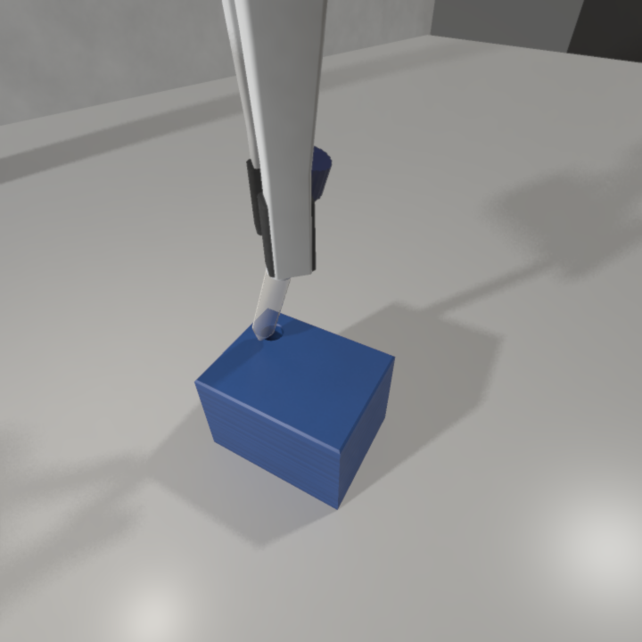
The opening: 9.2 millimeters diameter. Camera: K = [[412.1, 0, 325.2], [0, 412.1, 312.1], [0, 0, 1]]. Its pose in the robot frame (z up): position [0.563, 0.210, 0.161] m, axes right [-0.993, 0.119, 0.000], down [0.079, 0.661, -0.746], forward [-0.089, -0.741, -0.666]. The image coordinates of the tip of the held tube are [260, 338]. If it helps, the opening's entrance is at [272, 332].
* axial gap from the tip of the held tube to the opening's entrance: 0.05 cm
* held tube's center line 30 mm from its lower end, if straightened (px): [251, 279]
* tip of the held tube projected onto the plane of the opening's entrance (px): [260, 339]
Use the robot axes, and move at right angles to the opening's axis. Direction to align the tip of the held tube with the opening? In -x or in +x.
-x
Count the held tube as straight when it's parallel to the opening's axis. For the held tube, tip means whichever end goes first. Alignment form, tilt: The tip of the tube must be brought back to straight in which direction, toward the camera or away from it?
The tip must be brought back 14° toward the camera.
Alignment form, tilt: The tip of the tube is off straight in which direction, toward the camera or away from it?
The tip is off straight by 14° away from the camera.
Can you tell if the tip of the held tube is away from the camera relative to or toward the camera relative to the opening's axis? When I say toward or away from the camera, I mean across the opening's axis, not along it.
toward
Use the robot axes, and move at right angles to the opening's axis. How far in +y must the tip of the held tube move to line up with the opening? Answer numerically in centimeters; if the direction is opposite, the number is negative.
-0.37
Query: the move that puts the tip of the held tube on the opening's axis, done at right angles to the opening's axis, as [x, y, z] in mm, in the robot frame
[-4.7, -3.7, 0.0]
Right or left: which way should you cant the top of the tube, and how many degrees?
Left, 13 degrees
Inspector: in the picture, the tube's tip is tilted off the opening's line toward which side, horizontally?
Left
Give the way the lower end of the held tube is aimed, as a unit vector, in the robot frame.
[0.25, -0.22, -0.94]
